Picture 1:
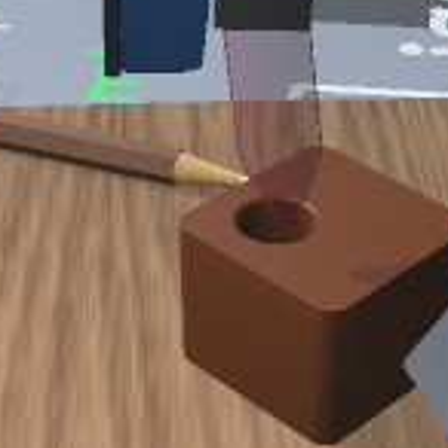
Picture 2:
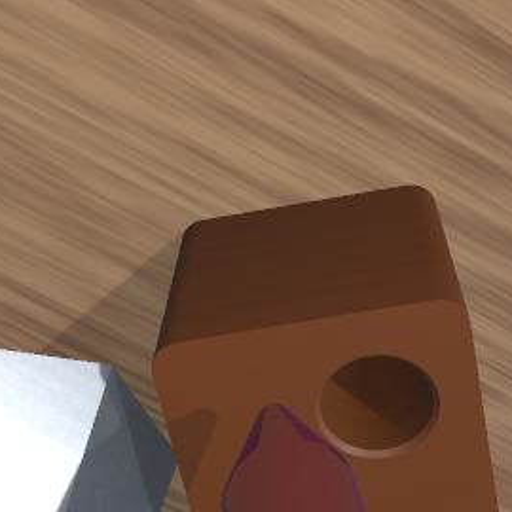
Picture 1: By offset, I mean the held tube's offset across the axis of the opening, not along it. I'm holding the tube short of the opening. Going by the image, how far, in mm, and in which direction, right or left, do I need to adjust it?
2.2 mm, left

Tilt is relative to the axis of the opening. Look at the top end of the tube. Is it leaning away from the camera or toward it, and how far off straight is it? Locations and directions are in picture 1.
Away from the camera, 7 degrees

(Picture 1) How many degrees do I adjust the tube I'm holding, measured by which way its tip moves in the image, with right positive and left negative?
-6°

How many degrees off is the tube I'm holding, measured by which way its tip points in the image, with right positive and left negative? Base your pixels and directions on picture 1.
6°

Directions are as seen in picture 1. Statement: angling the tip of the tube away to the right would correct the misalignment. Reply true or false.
false

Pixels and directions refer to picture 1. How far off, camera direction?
15.6 mm too close to the camera.
